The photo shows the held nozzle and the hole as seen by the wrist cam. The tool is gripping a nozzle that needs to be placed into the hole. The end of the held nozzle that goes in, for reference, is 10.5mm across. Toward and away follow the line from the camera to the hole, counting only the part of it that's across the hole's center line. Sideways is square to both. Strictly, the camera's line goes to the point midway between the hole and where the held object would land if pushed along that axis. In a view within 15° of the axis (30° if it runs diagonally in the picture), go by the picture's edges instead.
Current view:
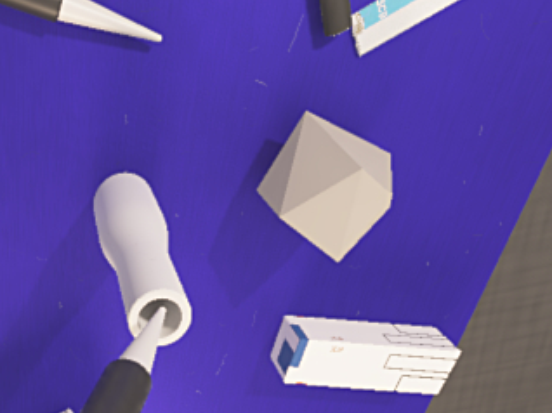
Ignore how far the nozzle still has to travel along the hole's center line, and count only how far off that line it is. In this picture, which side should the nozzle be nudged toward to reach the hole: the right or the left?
It should be nudged toward the left.
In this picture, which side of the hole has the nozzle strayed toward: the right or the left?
It has strayed toward the right.
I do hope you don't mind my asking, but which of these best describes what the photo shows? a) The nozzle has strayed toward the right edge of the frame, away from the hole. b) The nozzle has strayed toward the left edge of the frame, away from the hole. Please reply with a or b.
a
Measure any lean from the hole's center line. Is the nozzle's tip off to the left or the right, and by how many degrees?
The right, 19.6°
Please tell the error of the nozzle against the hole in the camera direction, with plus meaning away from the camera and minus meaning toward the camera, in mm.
-4 mm
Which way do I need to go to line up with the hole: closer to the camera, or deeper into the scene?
Deeper into the scene.
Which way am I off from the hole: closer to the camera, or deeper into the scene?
Closer to the camera.
